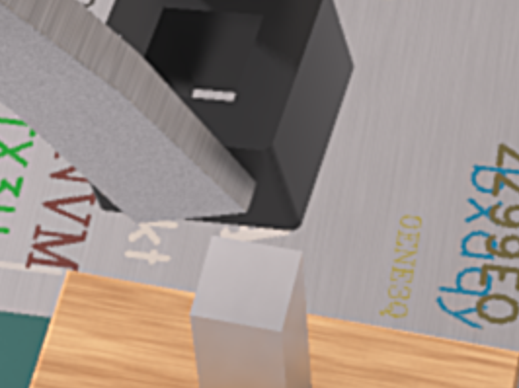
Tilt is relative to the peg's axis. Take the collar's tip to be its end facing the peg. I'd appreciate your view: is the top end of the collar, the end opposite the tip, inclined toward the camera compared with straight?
No
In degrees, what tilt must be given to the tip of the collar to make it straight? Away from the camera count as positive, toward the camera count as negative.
+6°
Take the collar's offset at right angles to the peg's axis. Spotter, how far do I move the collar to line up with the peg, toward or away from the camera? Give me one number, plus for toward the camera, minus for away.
-2.1 mm
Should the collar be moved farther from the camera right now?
Yes
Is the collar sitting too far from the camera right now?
No
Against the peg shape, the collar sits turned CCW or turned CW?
CW
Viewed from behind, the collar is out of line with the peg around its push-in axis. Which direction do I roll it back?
Counterclockwise
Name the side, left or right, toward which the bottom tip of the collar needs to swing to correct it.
left
